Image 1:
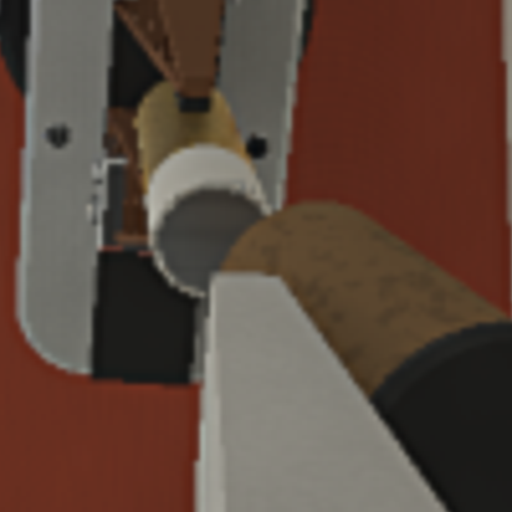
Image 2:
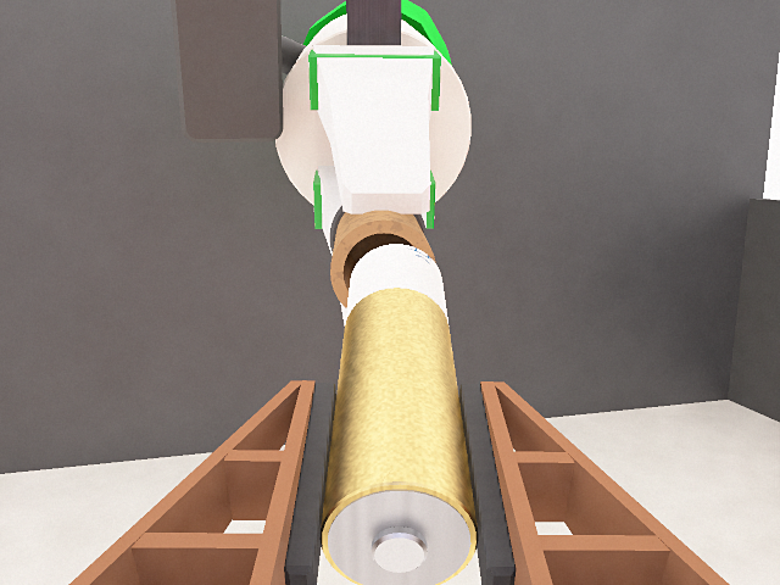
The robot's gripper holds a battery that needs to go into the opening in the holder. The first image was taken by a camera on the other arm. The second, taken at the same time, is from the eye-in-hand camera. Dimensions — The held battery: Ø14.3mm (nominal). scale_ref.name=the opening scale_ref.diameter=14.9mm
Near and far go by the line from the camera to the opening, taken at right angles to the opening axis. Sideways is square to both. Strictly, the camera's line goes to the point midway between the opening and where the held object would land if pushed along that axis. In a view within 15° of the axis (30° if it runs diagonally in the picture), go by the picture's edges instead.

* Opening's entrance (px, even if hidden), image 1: [308, 295]
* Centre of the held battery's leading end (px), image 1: [214, 241]
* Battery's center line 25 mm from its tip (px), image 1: [196, 172]
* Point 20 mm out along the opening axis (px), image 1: [240, 231]
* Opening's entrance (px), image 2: [383, 272]
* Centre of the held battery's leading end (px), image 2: [396, 285]
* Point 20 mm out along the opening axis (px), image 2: [388, 303]
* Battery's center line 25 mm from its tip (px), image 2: [397, 380]
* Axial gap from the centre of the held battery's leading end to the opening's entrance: 20 mm
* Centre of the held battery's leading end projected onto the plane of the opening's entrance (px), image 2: [390, 257]
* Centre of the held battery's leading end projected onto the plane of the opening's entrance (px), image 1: [279, 307]

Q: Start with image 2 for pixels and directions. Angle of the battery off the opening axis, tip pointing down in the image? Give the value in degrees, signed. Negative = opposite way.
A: -13

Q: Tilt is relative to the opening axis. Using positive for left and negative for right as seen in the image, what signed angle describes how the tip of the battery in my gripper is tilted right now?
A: -3°

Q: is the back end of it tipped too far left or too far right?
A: left

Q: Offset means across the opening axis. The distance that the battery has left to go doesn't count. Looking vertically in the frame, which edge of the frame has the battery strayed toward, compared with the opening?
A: The top edge

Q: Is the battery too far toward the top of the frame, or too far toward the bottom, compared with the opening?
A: Too far toward the top

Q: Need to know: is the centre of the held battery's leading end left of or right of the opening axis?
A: Right

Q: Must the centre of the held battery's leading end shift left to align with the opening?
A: Yes
